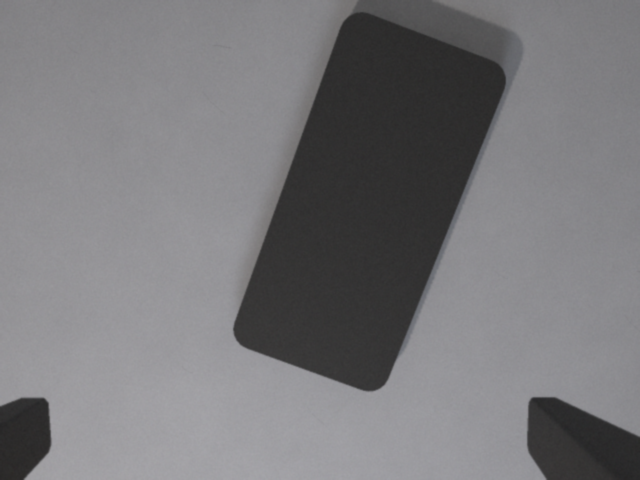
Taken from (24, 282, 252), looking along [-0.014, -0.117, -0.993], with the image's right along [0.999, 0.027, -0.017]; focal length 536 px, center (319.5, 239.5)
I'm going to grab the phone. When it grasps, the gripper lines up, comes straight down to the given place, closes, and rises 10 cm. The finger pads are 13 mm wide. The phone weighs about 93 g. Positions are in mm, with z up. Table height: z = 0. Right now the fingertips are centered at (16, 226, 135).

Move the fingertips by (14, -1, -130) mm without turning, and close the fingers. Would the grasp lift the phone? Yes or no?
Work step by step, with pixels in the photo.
Open fingertips: (223, 299) and (455, 298)
Their height above the table: 5 mm
Way in: clear.
The fingers overlap it by 5 mm from their tips.
Width at the pads: 85 mm
Once gripped, the pads press on it about 20° from head-on.
Weight: about 93 g
Center of mass: (364, 209), 45 mm horizontally from the middle of where it's gripped
The pads can hold that.
Answer: Yes

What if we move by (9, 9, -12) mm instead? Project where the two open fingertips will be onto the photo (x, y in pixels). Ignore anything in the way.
(108, 366) and (546, 365)

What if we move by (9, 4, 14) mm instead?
(61, 437) and (600, 438)

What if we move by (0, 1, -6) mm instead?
(63, 406) and (518, 406)
